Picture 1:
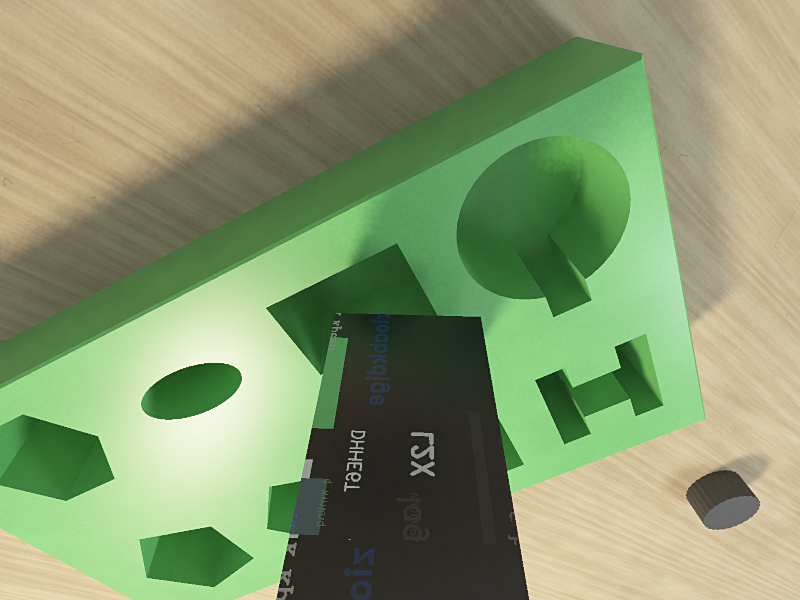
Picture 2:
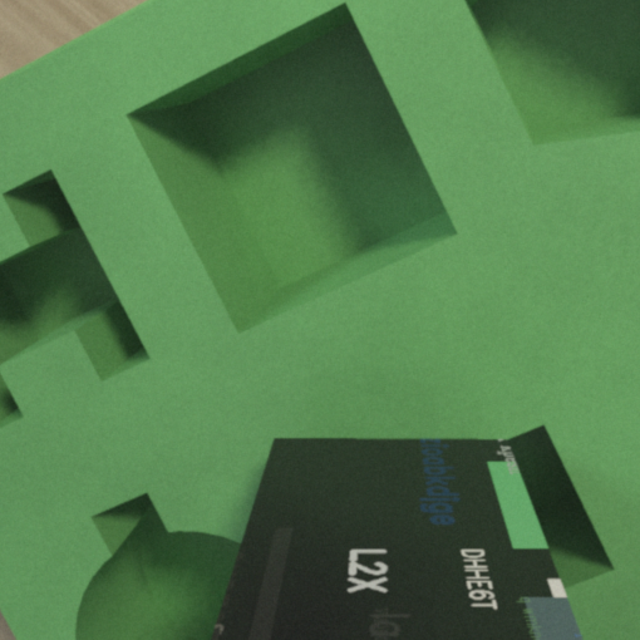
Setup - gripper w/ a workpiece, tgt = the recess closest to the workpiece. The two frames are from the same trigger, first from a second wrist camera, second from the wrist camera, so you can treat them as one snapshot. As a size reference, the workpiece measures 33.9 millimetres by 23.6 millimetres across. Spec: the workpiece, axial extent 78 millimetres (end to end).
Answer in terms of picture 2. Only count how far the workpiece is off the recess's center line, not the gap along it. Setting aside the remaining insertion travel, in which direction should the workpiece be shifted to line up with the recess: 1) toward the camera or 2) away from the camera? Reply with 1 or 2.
2
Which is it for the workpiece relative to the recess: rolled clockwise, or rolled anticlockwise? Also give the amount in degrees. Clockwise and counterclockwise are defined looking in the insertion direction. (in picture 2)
Clockwise, 26.8 deg
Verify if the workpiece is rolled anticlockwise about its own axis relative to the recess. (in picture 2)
No
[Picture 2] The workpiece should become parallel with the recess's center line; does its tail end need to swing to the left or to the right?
Left
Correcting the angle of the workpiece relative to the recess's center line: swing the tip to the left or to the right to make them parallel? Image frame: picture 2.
Right
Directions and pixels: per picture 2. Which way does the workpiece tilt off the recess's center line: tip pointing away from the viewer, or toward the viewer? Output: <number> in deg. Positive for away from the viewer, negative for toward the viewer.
4.3
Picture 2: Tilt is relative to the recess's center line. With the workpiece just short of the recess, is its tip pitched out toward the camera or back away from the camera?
Back away from the camera
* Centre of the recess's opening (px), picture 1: [355, 314]
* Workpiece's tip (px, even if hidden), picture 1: [406, 350]
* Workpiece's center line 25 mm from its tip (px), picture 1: [405, 432]
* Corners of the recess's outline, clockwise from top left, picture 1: [265, 307], [397, 243], [440, 320], [320, 375]
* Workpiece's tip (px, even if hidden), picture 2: [389, 514]
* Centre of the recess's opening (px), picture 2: [472, 539]
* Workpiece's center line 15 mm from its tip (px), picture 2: [391, 565]
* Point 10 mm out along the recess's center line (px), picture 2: [470, 576]
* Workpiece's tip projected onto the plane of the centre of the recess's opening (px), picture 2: [395, 492]
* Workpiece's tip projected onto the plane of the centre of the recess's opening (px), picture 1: [403, 333]
